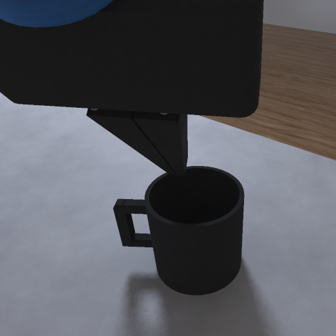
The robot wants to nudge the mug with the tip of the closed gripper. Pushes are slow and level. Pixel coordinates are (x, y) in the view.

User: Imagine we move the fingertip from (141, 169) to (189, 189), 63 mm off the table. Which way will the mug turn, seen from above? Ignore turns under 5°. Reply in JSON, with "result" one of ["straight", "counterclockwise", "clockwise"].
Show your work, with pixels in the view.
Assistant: In the view, it goes mostly right.
The center of mass is at (190, 233). Projected to the push's height, it's at (188, 207).
The push's line passes above the center of mass.
Pushing right, above the center of mass, turns it clockwise.
Answer: {"result": "clockwise"}
